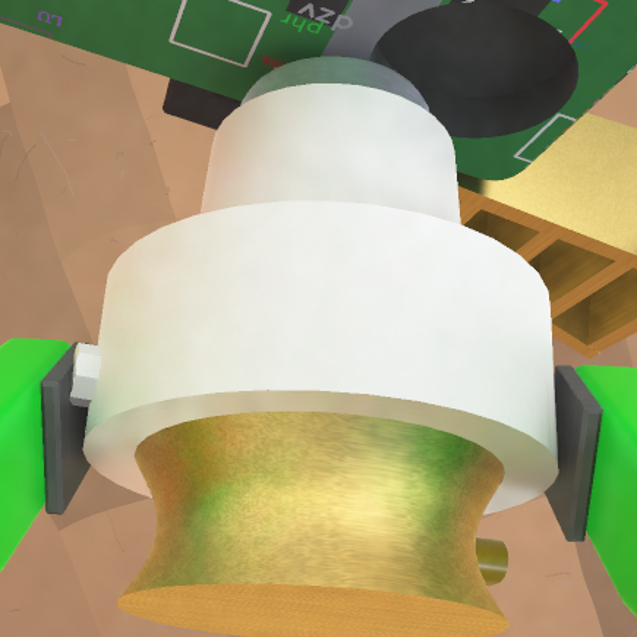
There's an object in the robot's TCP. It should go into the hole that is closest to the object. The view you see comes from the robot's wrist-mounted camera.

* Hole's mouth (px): (471, 76)
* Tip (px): (334, 116)
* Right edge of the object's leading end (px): (425, 119)
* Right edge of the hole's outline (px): (575, 87)
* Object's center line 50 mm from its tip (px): (318, 468)
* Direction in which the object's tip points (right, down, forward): [0.06, -0.92, 0.39]
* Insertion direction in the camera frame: [0.14, -0.91, 0.38]
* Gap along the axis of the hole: 2.8 mm
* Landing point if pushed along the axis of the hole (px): (337, 100)
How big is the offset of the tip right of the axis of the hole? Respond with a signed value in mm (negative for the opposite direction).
-17.4
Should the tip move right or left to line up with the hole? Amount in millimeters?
Right, 17.4 mm
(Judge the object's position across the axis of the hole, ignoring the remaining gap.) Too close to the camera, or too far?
Too far.
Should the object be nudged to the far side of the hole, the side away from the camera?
No
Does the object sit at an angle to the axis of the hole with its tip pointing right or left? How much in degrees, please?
Left, 5°
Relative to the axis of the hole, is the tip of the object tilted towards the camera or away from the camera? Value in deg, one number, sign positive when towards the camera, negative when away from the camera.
0
